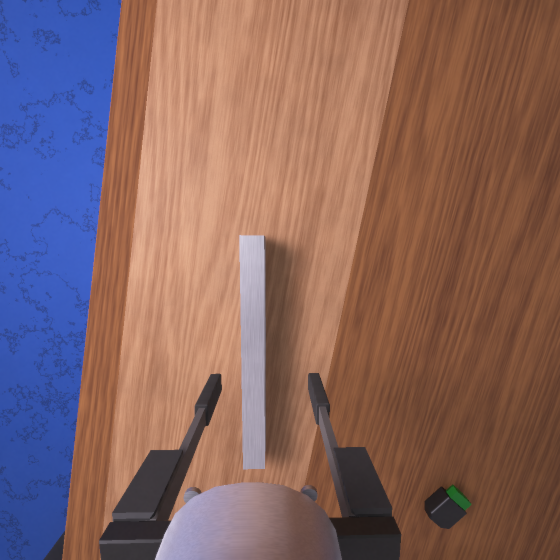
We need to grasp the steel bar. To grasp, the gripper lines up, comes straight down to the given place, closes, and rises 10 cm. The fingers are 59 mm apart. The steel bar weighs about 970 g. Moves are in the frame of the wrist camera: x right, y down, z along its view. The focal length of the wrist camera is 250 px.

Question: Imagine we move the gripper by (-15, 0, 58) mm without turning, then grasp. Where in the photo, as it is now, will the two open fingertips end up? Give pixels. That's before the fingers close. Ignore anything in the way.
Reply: (219, 355) and (284, 355)

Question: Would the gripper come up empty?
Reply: No

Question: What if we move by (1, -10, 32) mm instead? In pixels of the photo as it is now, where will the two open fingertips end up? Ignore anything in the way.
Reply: (232, 354) and (305, 353)

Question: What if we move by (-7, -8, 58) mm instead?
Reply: (228, 347) and (292, 346)

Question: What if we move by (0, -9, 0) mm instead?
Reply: (221, 368) and (308, 367)

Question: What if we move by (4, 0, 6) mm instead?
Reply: (229, 378) and (312, 377)

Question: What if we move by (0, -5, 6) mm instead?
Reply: (223, 372) and (307, 371)

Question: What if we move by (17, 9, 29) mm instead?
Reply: (250, 378) and (324, 378)

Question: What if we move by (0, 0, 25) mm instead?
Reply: (229, 369) and (304, 368)
